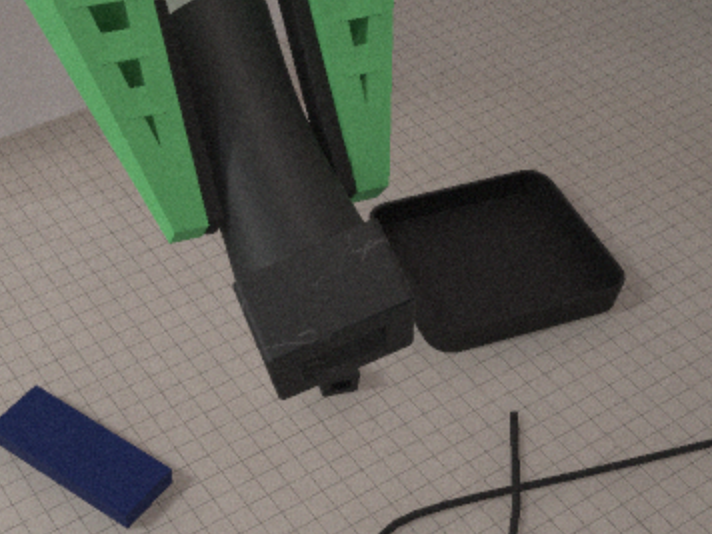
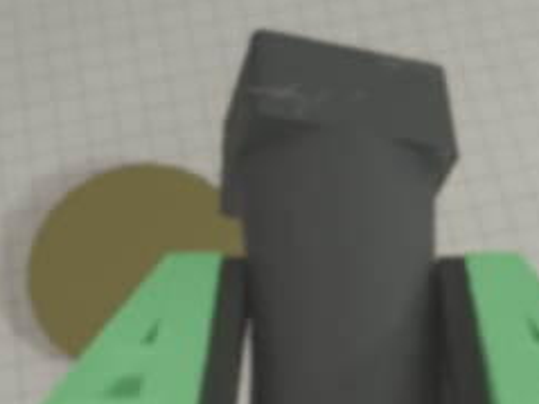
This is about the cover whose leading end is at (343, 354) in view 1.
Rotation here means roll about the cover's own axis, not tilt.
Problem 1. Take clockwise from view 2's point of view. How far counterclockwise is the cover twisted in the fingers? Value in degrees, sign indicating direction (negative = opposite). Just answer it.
-18

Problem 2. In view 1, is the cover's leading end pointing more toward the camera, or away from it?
Toward

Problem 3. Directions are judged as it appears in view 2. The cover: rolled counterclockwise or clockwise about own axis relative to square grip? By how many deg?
Clockwise, 18°
